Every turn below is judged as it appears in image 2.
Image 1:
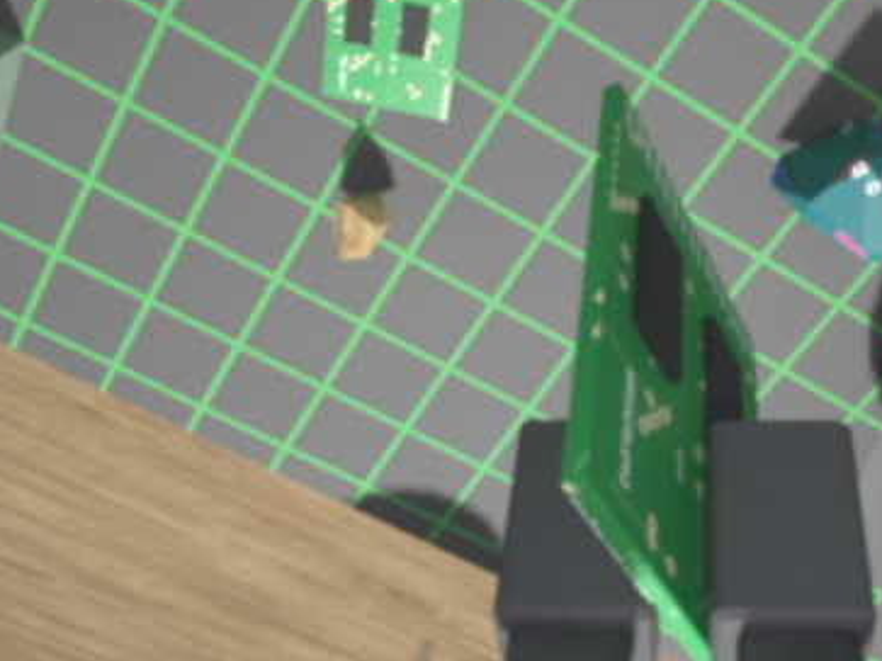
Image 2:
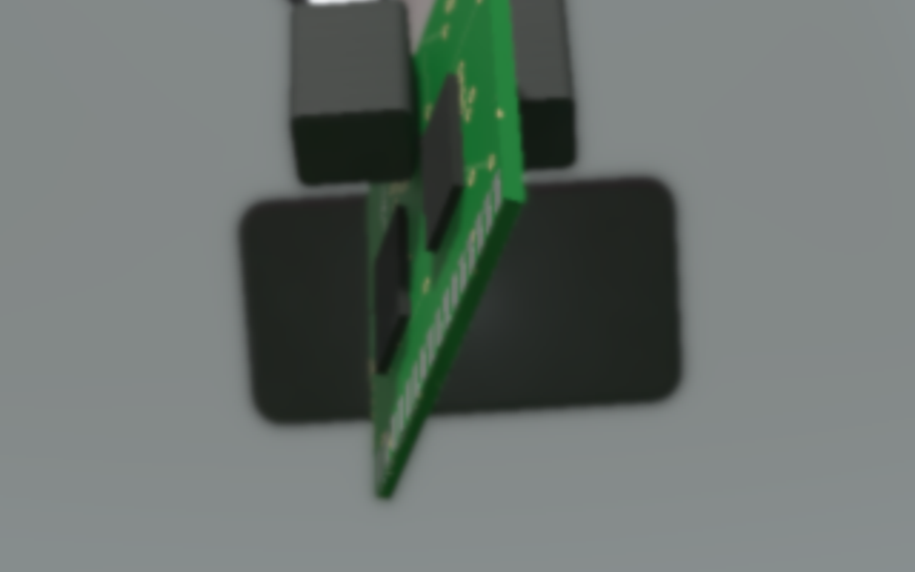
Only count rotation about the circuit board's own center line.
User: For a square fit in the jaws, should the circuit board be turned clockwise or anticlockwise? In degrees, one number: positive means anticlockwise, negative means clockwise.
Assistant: 22
